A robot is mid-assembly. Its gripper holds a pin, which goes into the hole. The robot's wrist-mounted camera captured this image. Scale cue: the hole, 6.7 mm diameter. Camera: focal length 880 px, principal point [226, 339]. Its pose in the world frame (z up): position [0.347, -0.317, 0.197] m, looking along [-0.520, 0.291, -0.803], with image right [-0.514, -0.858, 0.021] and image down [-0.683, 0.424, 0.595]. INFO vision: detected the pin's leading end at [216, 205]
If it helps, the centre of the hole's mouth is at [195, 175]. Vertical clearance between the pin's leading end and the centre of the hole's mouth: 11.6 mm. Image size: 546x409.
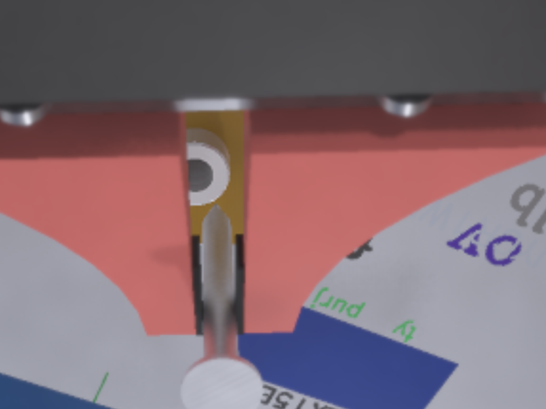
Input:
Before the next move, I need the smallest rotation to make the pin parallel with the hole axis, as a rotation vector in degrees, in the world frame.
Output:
[-1, -2, 0]

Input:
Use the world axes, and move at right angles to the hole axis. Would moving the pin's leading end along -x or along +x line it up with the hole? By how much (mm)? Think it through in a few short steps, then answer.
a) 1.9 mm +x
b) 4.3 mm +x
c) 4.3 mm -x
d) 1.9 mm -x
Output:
Move right ≈ -3.7 mm, along [-0.52, -0.85, 0.00]
Move farther from the camera ≈ 0.0 mm, along [-0.85, 0.52, 0.00]
x: -3.7 × -0.52 + 0.0 × -0.85 = 1.9 mm
Final answer: a

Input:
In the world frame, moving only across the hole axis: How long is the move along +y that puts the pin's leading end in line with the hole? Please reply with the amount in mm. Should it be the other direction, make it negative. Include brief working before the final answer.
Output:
Move right ≈ -3.7 mm, along [-0.52, -0.85, 0.00]
Move farther from the camera ≈ 0.0 mm, along [-0.85, 0.52, 0.00]
y: -3.7 × -0.85 + 0.0 × 0.52 = 3.1 mm
Final answer: +3.1

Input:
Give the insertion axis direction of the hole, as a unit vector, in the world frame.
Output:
[0.00, 0.00, -1.00]

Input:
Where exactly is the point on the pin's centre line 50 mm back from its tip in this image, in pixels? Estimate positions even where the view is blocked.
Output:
[221, 382]

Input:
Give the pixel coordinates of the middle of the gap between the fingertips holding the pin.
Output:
[219, 319]

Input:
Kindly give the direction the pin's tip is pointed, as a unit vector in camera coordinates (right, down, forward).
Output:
[-0.02, -0.57, 0.82]

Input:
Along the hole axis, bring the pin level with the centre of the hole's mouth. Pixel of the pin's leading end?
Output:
[215, 175]
